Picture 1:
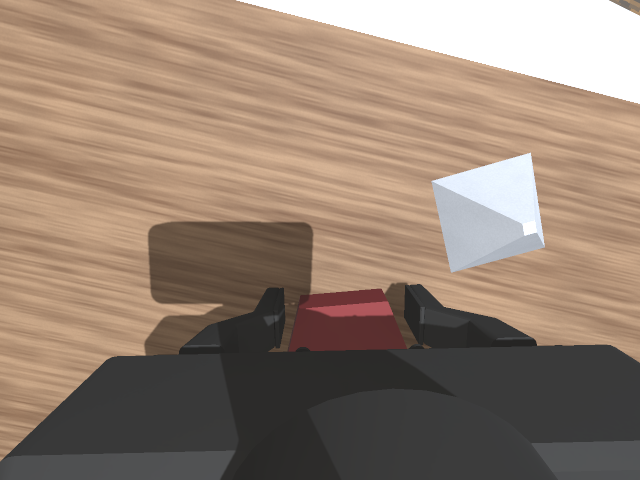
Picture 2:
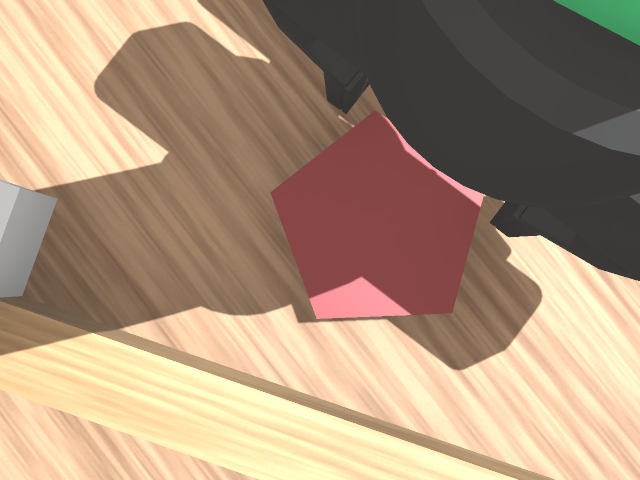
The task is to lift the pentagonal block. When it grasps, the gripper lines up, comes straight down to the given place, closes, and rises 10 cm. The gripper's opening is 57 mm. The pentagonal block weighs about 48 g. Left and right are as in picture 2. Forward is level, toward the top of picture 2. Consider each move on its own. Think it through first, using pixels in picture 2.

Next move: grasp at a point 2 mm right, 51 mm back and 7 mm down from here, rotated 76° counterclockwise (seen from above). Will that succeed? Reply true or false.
Open fingertips: (368, 362) and (503, 252)
Their height above the table: 8 mm
Way in: clear.
The fingers overlap it by 9 mm from their tips.
They meet a corner or a slope.
That's too steep for friction to hold.
Answer: false

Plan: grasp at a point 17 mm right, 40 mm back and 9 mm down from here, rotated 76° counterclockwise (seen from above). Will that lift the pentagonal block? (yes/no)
Open fingertips: (414, 327) and (548, 218)
Their height above the table: 7 mm
Way in: a finger hits the pentagonal block at (406, 315).
Answer: no

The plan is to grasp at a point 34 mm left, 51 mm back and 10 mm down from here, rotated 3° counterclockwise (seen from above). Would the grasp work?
Open fingertips: (256, 258) and (399, 356)
Their height above the table: 6 mm
Way in: clear.
The fingers overlap it by 11 mm from their tips.
They meet a corner or a slope.
That's too steep for friction to hold.
Answer: No

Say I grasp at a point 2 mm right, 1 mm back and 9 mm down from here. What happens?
Open fingertips: (367, 104) and (504, 207)
Their height above the table: 6 mm
Way in: clear.
The fingers overlap it by 11 mm from their tips.
Width at the pads: 45 mm
Once gripped, the pads press on it about 20° from head-on.
Weight: about 48 g
Center of mass: (377, 225), 27 mm horizontally from the middle of where it's gripped
The pads can hold that.
Answer: It's held firmly, and lifts cleanly.

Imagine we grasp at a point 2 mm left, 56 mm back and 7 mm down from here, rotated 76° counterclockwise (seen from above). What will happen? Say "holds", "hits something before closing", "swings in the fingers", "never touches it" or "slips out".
Open fingertips: (355, 378) and (491, 268)
Their height above the table: 9 mm
Way in: a finger hits the hammer at (352, 422).
Answer: hits something before closing
